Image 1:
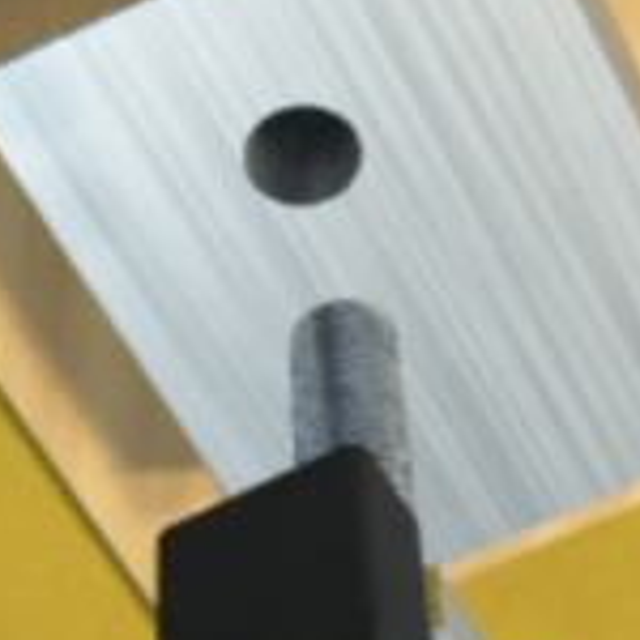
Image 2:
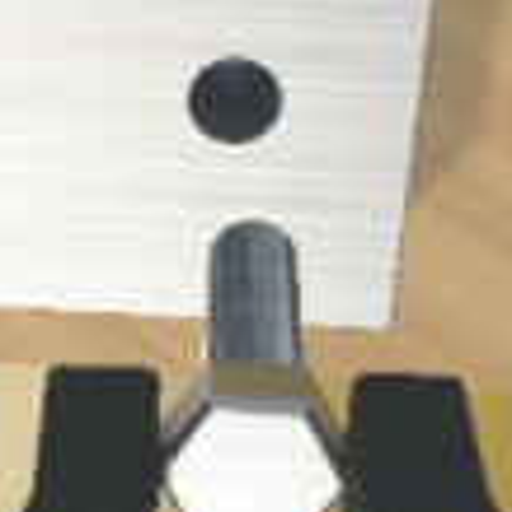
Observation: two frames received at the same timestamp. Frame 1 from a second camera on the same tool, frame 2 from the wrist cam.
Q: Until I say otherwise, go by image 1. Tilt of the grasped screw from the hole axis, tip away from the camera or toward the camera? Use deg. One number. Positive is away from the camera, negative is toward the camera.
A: -2

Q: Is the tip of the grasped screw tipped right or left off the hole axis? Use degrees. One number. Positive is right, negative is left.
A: 0

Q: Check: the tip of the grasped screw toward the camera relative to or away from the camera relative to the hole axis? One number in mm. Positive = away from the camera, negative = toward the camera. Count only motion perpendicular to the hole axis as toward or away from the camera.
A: -2.1

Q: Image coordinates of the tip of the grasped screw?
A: (344, 340)

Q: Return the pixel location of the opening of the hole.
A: (302, 156)

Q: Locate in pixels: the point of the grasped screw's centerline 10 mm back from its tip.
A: (352, 433)

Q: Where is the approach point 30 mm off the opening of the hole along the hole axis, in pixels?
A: (319, 384)

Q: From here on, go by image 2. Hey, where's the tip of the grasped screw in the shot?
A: (252, 257)

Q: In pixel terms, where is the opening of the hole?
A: (234, 101)

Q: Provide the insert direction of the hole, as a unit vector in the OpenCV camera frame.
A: [-0.01, -0.42, 0.91]

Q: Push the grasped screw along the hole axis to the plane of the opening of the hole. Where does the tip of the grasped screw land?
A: (244, 125)

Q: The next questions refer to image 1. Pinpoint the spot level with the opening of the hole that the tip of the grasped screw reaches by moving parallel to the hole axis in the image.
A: (326, 132)
